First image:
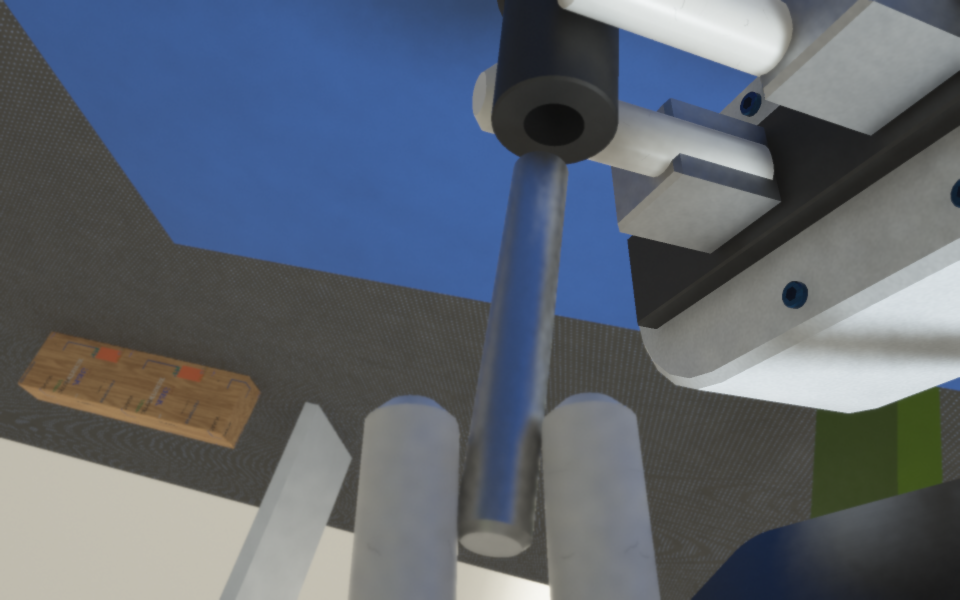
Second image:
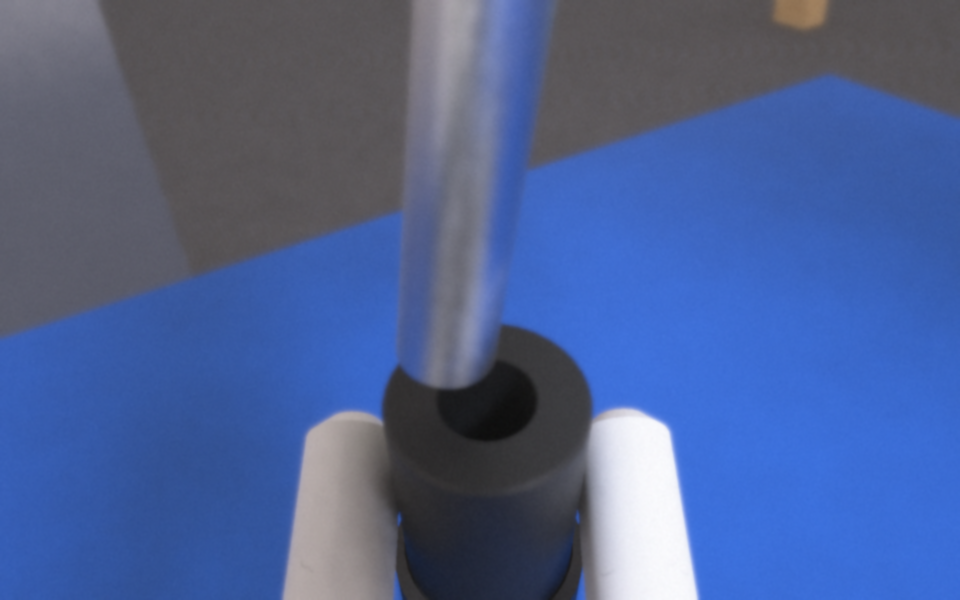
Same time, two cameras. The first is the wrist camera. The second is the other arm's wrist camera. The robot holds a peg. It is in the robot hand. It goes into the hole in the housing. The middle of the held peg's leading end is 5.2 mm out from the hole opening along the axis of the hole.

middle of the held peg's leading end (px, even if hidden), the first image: (541, 168)
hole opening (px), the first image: (553, 125)
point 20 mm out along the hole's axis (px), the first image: (546, 245)
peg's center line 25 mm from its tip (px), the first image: (522, 309)
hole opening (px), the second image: (487, 398)
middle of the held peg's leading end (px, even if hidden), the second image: (444, 359)
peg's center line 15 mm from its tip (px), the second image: (463, 196)
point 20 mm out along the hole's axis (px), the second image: (485, 211)
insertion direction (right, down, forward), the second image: [0.01, 0.69, 0.73]
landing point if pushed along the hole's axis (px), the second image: (447, 399)
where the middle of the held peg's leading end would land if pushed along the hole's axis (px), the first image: (543, 139)

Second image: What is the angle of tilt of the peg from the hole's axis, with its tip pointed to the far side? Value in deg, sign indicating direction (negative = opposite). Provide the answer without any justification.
-6

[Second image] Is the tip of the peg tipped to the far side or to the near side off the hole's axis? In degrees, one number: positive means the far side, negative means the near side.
-6

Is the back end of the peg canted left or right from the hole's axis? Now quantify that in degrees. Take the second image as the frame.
7 deg right

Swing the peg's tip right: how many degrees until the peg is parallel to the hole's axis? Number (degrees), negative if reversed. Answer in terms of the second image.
+7

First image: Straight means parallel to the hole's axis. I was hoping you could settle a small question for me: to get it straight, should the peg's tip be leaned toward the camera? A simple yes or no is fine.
Yes

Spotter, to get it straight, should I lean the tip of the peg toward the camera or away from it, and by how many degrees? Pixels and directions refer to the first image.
Toward the camera, 9°
